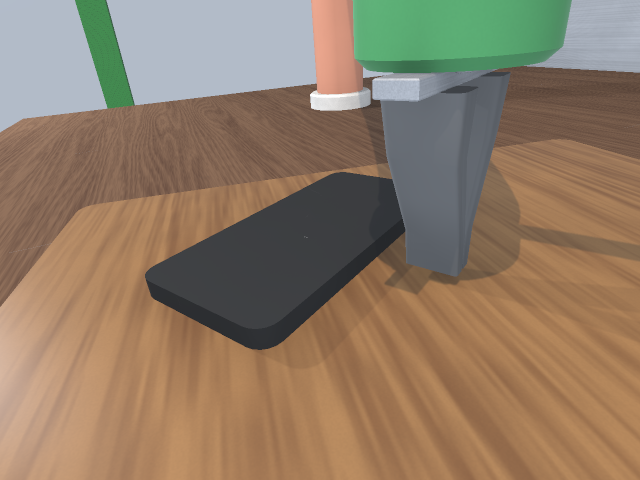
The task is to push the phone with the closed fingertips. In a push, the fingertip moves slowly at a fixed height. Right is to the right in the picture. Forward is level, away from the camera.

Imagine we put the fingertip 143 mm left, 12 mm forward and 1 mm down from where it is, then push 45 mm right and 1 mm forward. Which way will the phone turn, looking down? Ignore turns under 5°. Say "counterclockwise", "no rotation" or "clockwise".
counterclockwise
